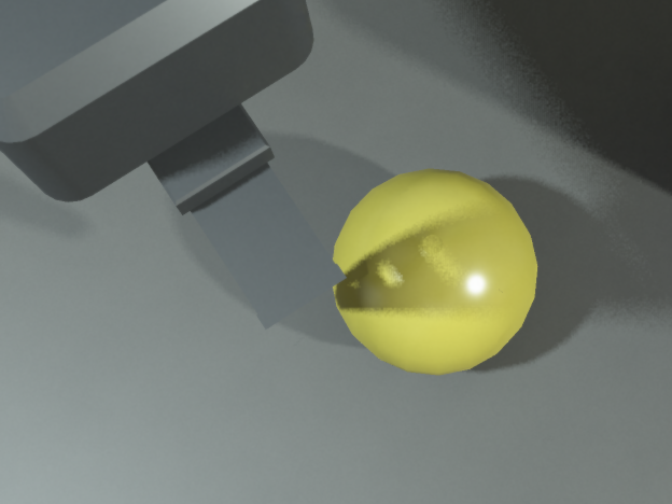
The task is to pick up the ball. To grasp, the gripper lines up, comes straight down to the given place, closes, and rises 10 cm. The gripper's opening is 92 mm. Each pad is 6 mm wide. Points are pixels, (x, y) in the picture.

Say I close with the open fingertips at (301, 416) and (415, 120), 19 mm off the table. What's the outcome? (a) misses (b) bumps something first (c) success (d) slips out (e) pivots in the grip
d
